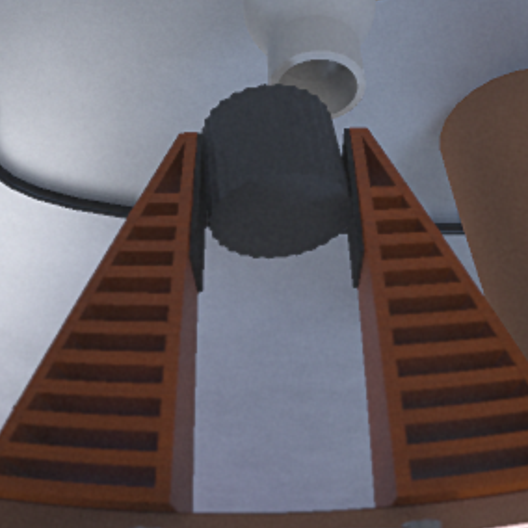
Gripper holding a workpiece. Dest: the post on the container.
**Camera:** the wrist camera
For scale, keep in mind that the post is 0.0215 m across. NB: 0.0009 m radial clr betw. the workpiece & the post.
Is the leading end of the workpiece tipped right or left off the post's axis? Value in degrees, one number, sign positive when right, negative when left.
-6
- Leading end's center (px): (267, 131)
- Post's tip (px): (317, 89)
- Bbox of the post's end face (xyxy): [270, 53, 364, 121]
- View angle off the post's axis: 45°
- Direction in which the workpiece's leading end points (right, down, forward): [-0.12, -0.70, 0.70]
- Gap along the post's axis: 12.0 mm
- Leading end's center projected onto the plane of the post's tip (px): (266, 90)
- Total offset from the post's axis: 11.1 mm
